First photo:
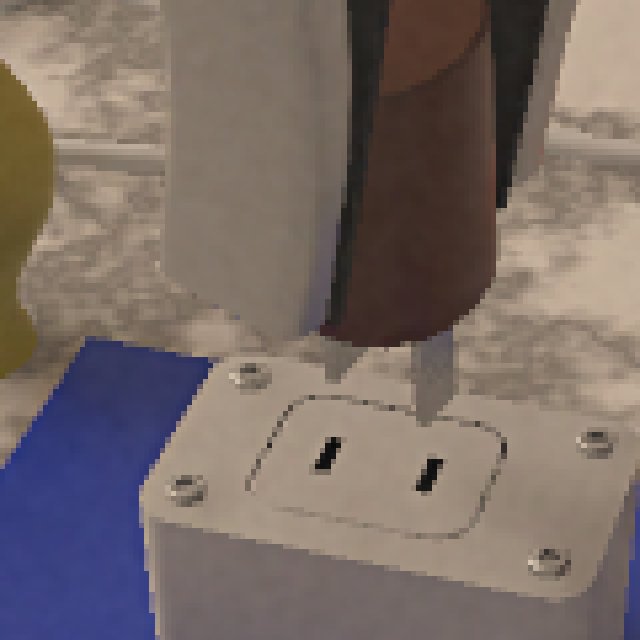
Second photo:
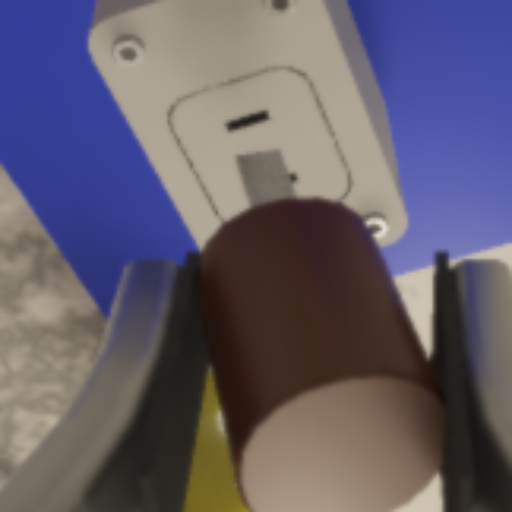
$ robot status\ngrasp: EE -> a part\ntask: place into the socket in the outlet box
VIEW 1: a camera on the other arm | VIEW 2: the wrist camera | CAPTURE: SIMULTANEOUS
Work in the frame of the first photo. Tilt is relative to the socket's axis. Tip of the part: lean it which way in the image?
Left
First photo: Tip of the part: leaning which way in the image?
Right
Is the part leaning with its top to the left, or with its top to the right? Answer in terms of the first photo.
Top to the left
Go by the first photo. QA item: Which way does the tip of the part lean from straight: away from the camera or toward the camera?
The tip leans 10° away from the camera.
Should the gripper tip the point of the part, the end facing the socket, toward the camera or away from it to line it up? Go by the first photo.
Toward the camera
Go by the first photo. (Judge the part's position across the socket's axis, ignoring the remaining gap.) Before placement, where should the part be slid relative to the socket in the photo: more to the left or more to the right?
It should be slid more to the left.
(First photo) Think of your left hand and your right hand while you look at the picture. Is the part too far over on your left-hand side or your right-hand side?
It's too far over on the right-hand side.
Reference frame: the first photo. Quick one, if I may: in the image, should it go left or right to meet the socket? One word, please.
left
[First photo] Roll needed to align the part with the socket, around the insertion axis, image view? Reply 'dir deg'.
ccw 18
